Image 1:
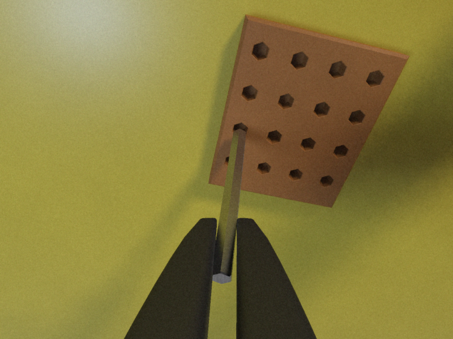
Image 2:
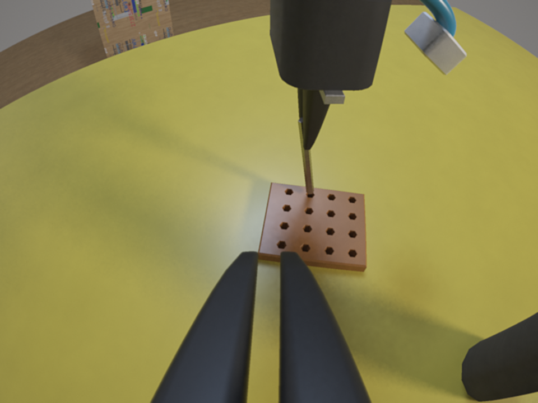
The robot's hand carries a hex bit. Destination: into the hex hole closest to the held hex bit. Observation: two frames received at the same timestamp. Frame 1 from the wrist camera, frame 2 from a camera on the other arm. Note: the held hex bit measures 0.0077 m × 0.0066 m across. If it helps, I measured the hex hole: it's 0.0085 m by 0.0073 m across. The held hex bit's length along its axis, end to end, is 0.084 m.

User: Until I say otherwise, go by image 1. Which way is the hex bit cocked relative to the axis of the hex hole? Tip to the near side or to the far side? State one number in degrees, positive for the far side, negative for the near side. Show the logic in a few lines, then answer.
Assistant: If it were straight, the hex bit would be seen about 24° from end-on
It's seen about 34° from end-on
Its rear end leans 34 - 24 = 10° to the far side, so its tip points to the near side
Answer: -10

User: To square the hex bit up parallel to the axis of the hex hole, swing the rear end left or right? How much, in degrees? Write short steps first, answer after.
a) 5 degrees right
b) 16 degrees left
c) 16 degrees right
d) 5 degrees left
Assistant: Tip at (239, 134)
50 mm back along its center line: (230, 202)
If it were straight, that would be at (240, 186)
The difference has a component of 10.2 px left
At about 2.51 px/mm, that's 10.2 / 2.51 = 4.1 mm
Its rear end leans asin(4.1 / 50) = 5° that way, so its tip points right
Answer: a

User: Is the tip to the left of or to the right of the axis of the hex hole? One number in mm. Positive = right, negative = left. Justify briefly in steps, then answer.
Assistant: Tip at (239, 134), hex hole at (239, 130)
Gap along the axis ≈ 4.1 mm
Pushed straight in, it lands at (239, 131)
Its miss has a component of 0.3 px left
Scale that way ≈ 1.83 px/mm
Offset = 0.3 / 1.83 = 0.2 mm
Answer: -0.2
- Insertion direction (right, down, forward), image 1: [0.03, -0.51, 0.86]
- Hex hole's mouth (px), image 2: (310, 194)
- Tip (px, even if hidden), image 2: (310, 191)
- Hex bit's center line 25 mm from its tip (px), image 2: (308, 173)
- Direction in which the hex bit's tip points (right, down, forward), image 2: [0.16, 0.63, 0.76]
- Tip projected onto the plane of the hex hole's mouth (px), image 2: (309, 194)
